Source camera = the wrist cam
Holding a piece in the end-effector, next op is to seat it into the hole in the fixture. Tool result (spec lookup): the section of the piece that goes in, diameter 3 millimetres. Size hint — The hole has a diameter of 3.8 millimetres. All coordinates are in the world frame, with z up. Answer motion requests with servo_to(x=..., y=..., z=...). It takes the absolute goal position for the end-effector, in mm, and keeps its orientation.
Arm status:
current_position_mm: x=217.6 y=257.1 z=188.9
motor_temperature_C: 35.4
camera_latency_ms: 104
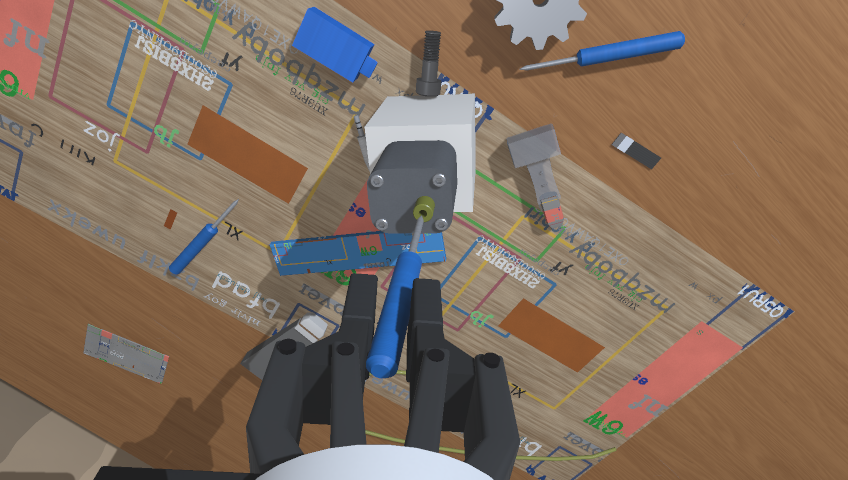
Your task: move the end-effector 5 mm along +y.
servo_to(x=217.6, y=262.1, z=188.9)

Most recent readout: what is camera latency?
104 ms
